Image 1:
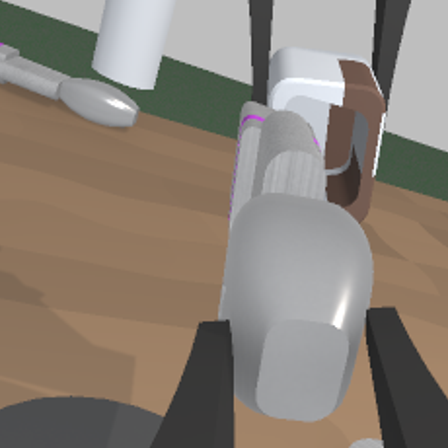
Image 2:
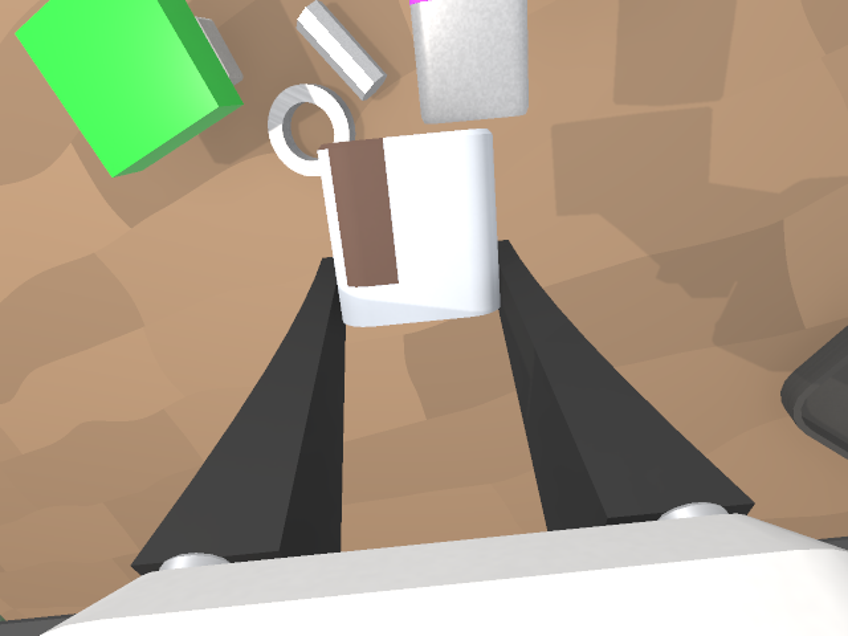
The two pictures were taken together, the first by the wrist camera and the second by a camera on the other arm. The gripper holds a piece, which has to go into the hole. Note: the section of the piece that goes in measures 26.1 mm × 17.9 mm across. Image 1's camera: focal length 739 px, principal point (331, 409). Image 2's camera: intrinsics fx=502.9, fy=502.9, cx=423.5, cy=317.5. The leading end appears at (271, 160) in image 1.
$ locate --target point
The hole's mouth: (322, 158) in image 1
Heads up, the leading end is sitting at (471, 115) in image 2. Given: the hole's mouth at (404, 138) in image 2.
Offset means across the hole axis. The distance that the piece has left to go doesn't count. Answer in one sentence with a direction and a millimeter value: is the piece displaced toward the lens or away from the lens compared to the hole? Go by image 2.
It is displaced 2 mm away from the lens.
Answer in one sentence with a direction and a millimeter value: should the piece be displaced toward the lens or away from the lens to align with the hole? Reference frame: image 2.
It should be displaced 2 mm toward the lens.
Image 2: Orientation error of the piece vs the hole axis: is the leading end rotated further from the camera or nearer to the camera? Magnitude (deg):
7° further
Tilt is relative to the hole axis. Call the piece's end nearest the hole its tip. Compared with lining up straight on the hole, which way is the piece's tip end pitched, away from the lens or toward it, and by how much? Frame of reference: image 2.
Away from the lens, 7°
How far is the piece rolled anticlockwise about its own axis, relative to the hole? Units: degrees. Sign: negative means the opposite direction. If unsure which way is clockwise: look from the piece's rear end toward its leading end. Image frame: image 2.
-5
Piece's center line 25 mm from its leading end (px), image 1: (275, 188)
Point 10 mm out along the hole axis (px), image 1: (324, 173)
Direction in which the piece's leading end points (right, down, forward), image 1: [-0.10, -0.53, 0.84]
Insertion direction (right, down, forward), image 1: [-0.07, -0.63, 0.77]
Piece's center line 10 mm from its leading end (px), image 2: (468, 54)
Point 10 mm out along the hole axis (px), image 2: (398, 79)
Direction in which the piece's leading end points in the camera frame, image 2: [0.10, 0.90, 0.43]
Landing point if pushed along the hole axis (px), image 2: (472, 132)
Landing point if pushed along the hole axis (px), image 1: (271, 156)
